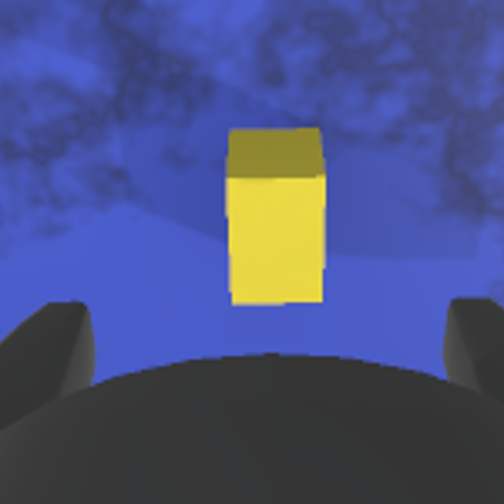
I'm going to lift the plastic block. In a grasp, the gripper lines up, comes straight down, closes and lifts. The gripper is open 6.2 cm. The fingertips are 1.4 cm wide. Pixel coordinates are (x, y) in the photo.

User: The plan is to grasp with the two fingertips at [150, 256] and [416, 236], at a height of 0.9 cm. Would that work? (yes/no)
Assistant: yes
